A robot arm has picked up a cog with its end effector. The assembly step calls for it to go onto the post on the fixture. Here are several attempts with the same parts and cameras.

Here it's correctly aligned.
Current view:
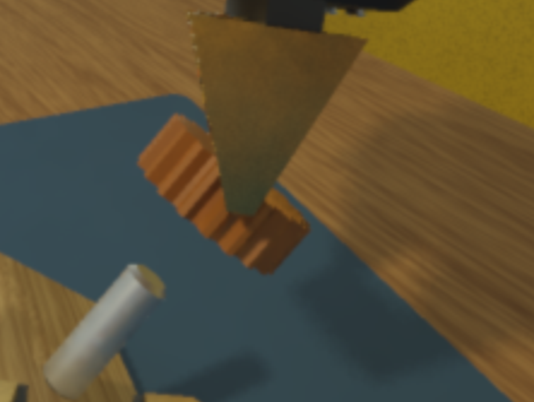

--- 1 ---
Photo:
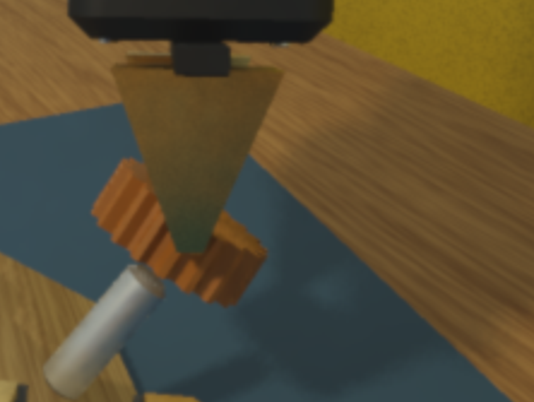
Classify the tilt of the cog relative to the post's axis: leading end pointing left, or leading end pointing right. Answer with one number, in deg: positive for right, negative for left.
7
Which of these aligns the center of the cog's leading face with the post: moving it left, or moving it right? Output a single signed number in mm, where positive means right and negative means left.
1
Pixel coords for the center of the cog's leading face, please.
(163, 253)

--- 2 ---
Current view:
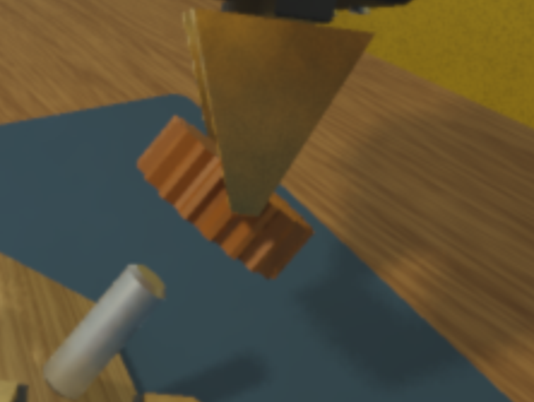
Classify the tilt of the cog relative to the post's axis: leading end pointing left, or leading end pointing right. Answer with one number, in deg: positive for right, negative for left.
1
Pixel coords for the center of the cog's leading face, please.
(205, 218)

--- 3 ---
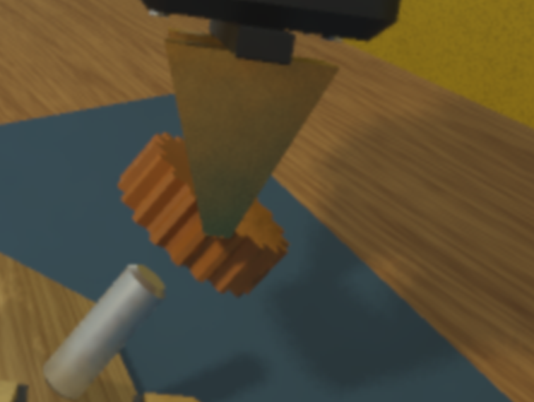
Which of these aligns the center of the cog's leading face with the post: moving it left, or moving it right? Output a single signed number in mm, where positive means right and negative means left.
1
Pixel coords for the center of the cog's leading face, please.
(185, 232)

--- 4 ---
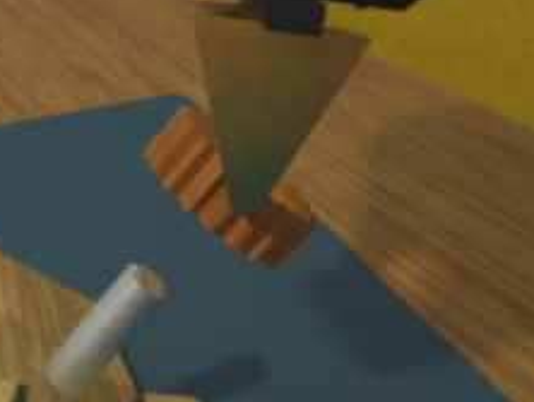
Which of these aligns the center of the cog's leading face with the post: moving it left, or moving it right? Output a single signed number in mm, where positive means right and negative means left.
0
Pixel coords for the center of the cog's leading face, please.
(211, 206)

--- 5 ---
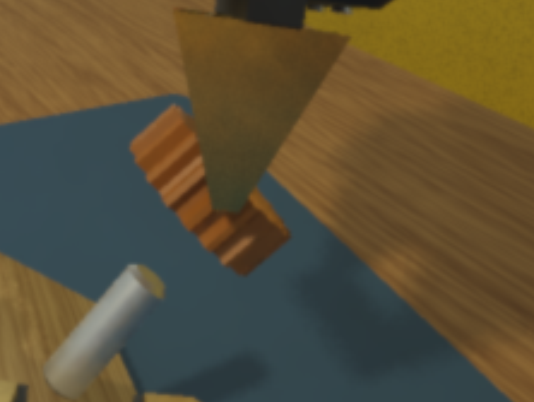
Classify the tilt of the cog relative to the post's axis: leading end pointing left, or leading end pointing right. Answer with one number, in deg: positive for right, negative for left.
-8
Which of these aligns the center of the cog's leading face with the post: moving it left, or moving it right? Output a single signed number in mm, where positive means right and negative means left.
4
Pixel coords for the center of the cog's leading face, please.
(188, 207)

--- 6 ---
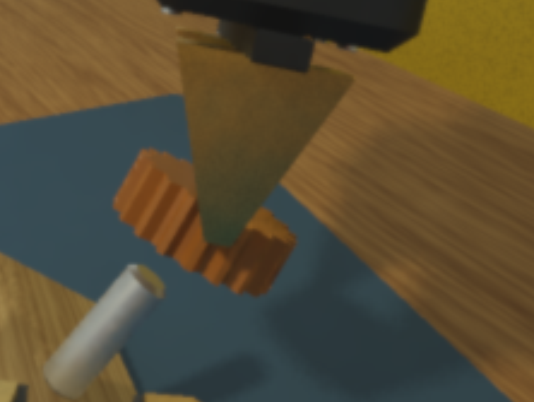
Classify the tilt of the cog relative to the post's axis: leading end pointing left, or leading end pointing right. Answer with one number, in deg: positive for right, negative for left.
10
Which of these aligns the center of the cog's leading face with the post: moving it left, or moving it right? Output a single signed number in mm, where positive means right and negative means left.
-2
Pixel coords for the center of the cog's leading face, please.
(189, 244)

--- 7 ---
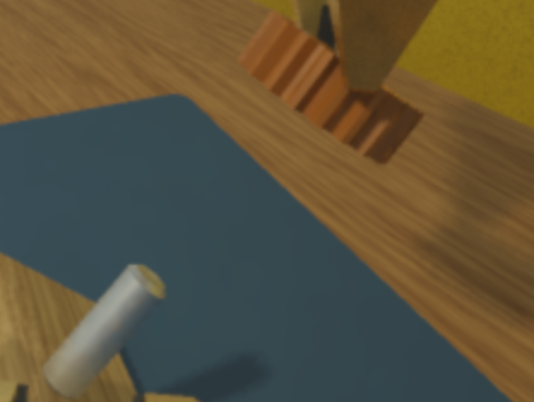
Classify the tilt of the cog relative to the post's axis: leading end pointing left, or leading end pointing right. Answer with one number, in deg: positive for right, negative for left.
4
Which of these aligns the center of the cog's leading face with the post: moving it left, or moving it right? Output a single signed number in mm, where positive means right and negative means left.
-3
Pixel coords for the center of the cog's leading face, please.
(310, 110)
